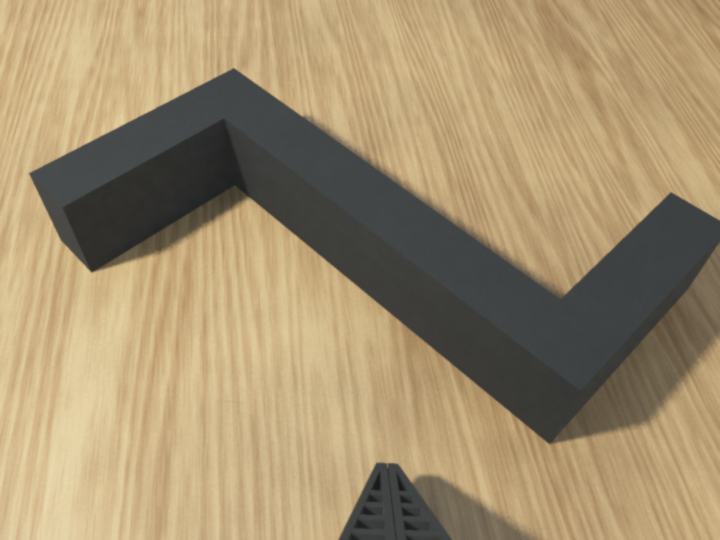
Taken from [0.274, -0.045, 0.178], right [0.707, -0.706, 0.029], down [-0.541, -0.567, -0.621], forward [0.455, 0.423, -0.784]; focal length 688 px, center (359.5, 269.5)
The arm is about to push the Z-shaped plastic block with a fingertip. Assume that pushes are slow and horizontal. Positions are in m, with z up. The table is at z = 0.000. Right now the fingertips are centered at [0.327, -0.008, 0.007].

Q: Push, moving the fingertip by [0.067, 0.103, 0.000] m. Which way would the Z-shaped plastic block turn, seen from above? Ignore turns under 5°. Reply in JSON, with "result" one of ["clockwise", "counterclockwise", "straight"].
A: {"result": "clockwise"}

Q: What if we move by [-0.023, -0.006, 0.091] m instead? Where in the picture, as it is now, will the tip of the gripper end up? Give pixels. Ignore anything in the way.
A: [334, 392]

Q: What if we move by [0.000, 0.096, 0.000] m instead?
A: [161, 276]

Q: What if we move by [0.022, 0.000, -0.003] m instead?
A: [441, 442]

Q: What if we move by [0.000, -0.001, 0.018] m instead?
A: [393, 469]
